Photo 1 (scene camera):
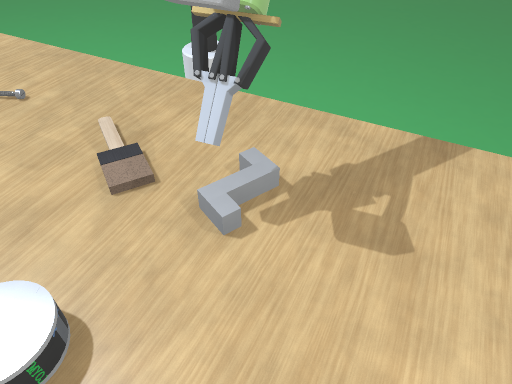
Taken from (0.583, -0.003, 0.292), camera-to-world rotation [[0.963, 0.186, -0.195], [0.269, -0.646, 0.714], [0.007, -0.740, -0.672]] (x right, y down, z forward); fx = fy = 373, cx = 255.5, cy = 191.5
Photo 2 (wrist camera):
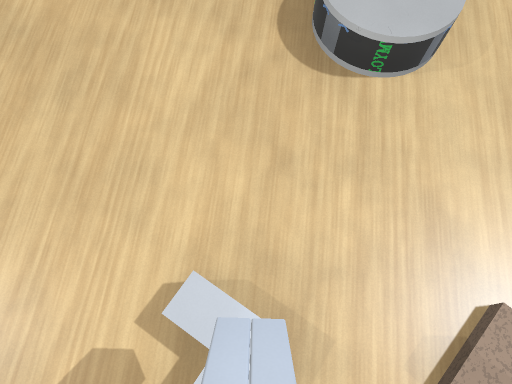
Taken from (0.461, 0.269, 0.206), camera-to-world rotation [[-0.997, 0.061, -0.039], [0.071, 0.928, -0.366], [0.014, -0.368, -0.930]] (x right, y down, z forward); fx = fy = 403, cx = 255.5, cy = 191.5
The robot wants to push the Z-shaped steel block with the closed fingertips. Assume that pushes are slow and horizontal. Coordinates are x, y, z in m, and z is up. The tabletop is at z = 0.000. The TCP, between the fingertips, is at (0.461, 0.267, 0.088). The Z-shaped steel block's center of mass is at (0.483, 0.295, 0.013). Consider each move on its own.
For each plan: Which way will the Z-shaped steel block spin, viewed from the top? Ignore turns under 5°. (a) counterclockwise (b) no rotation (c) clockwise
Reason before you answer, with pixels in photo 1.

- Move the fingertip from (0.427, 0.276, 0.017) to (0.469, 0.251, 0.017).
Center of mass: (240, 187)
Path: (186, 186) to (214, 209)
Looking along the push, its line passes 0.045 m right of the center of mass.
Pushing on the right turns it counterclockwise.
Answer: a

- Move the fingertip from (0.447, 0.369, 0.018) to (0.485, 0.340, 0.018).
Center of mass: (240, 187)
Path: (230, 142) to (252, 161)
Looking along the push, its line passes 0.036 m left of the center of mass.
Pushing on the left turns it clockwise.
Answer: c

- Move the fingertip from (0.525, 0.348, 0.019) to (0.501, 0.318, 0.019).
Center of mass: (240, 187)
Path: (287, 161) to (261, 173)
The line of the push goes through the center of mass.
That leaves almost no lever to turn it.
Answer: b

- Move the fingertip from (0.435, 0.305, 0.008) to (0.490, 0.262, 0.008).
Center of mass: (240, 187)
Path: (203, 178) to (236, 212)
Looking along the push, its line passes 0.022 m right of the center of mass.
Pushing on the right turns it counterclockwise.
Answer: a

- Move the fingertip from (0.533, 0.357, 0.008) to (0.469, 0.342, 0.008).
Center of mass: (240, 187)
Path: (294, 165) to (240, 164)
Looking along the push, its line passes 0.049 m right of the center of mass.
Pushing on the right turns it counterclockwise.
Answer: a

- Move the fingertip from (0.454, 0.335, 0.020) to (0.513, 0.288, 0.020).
Center of mass: (240, 187)
Path: (227, 158) to (264, 192)
Looking along the push, its line passes 0.013 m left of the center of mass.
Pushing on the left turns it clockwise.
Answer: c
